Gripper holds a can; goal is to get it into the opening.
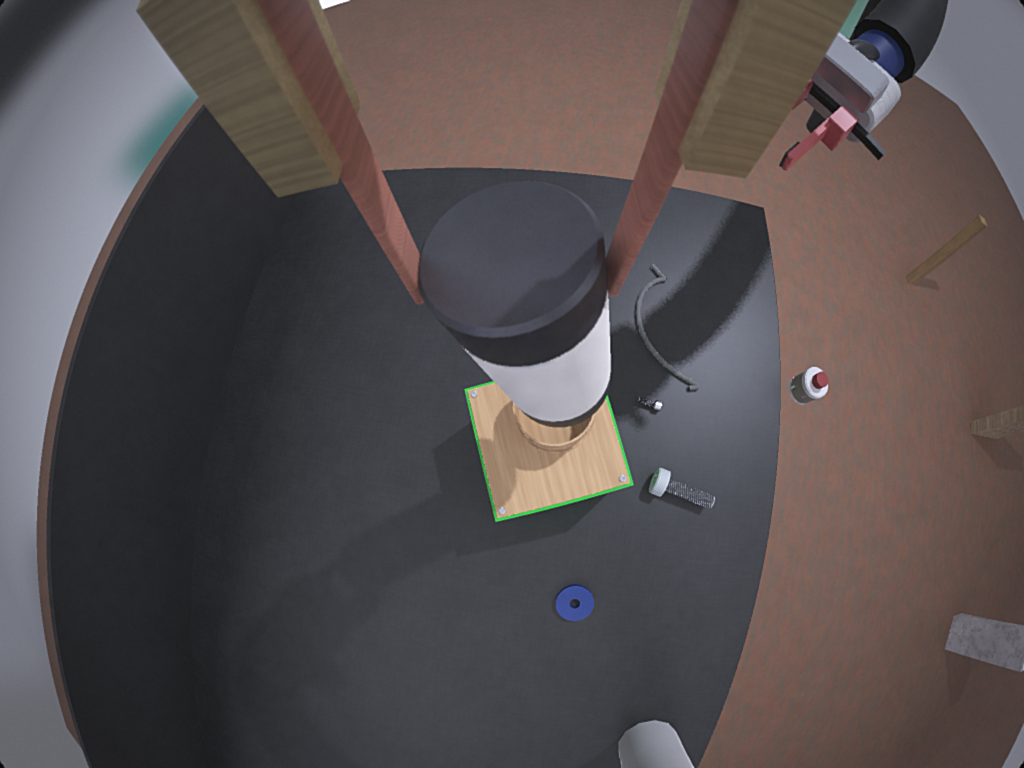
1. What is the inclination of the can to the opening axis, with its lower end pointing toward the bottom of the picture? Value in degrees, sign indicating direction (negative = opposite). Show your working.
Lower end at [560, 378]
50 mm back along its center line: [547, 347]
If it were straight, that would be at [560, 351]
The difference has a component of 5.2 px toward the top of the picture
At about 1.94 px/mm, that's 5.2 / 1.94 = 2.7 mm
Its top leans asin(2.7 / 50) = 3° that way, so its lower end points toward the bottom of the picture
So: +3

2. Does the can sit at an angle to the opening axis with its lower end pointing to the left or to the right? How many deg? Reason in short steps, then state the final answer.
Lower end at [560, 378]
50 mm back along its center line: [547, 347]
If it were straight, that would be at [560, 351]
The difference has a component of 12.4 px to the left
At about 2.06 px/mm, that's 12.4 / 2.06 = 6.0 mm
Its top leans asin(6.0 / 50) = 7° that way, so its lower end points to the right
So: right, 7 deg
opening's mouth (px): [554, 404]
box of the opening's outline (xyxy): [515, 366, 594, 443]
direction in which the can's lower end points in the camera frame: [0.24, 0.30, 0.92]

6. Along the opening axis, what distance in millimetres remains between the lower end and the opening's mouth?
Can't tell exactly from nearly end-on: about 61 to 93 mm. A side view would settle it.
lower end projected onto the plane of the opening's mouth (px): [560, 404]
